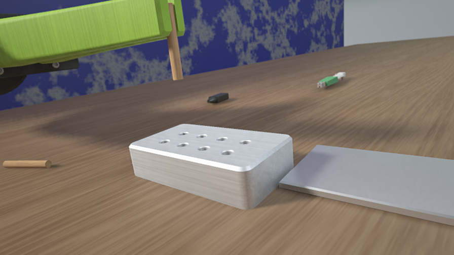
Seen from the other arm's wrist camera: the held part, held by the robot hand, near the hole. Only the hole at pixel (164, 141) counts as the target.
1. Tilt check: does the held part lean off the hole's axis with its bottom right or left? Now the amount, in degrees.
0.6° left
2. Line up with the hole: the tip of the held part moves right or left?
Left
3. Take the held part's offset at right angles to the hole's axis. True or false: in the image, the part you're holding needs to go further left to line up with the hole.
True
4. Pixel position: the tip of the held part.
(178, 79)
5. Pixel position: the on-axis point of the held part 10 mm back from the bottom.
(174, 56)
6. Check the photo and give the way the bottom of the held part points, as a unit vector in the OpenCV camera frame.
[0.10, 0.96, 0.28]
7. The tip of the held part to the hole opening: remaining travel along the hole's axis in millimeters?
28.3 mm
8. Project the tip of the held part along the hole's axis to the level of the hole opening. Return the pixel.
(187, 138)
